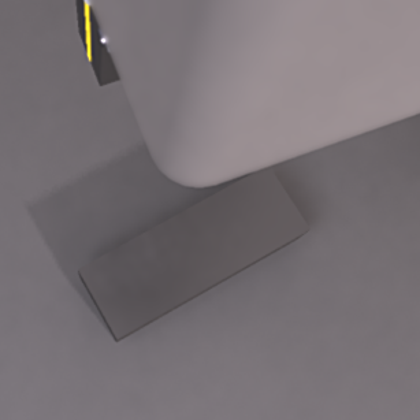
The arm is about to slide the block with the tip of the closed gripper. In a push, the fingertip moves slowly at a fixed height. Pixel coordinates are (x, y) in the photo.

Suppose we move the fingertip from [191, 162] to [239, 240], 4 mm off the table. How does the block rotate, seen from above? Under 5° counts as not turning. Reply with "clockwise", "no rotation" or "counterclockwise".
clockwise

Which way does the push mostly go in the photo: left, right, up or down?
down
